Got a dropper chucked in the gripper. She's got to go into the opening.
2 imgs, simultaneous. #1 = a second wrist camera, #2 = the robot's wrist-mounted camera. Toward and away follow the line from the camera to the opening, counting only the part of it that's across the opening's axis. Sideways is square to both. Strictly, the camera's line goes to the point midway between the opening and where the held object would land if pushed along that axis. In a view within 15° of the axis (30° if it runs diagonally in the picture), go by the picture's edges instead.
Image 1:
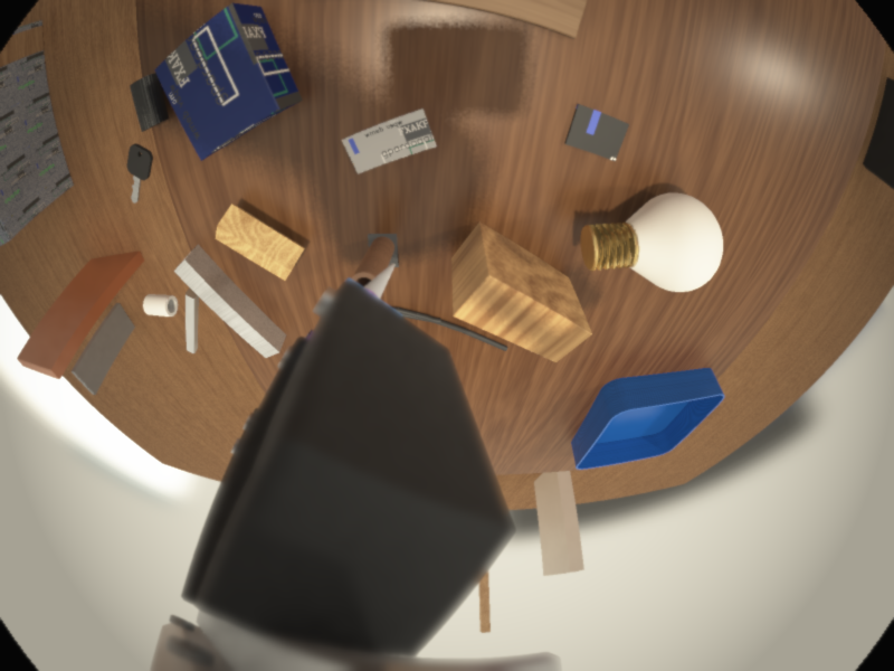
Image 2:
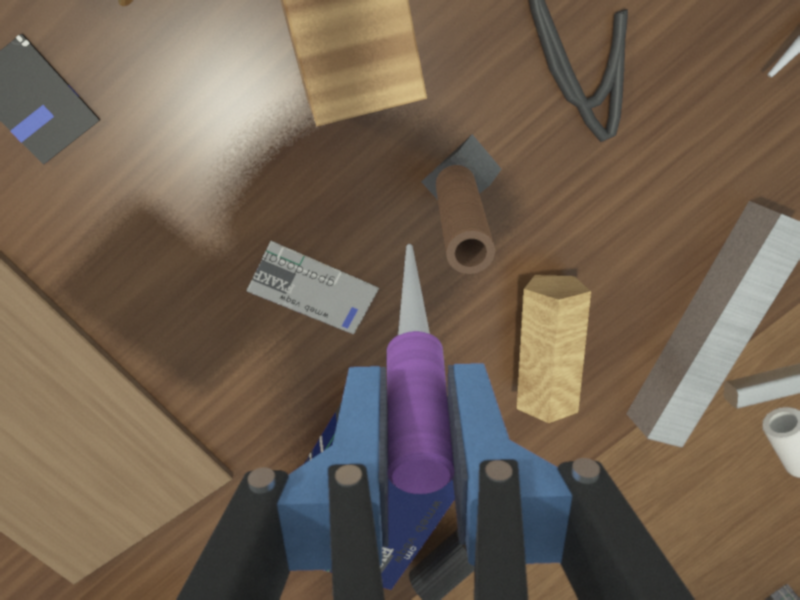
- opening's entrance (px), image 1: (364, 286)
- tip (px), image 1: (393, 264)
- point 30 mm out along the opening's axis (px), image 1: (349, 320)
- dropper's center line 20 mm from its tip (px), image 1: (381, 280)
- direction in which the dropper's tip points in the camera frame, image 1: [0.09, -0.50, 0.86]
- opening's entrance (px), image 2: (470, 252)
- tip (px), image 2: (409, 246)
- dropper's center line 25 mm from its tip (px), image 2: (412, 301)
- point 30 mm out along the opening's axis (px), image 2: (482, 307)
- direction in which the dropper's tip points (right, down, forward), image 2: [-0.02, -0.64, 0.77]
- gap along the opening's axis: 2 mm
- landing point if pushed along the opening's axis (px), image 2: (409, 243)
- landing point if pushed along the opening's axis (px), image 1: (393, 263)

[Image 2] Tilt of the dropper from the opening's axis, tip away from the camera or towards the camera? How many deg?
8° towards

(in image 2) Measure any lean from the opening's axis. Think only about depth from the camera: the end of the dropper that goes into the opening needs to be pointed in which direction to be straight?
Away from the camera

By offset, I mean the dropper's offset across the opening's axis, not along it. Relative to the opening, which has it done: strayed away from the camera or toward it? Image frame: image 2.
toward

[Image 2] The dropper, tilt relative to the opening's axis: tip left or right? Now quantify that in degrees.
1° right

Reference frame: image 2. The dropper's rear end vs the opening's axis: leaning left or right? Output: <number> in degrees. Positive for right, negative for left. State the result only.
-1

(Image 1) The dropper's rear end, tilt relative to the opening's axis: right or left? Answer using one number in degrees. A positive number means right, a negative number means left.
-7

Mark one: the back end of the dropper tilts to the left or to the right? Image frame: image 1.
left

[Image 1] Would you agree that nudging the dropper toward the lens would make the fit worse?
Yes

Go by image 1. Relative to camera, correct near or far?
Far
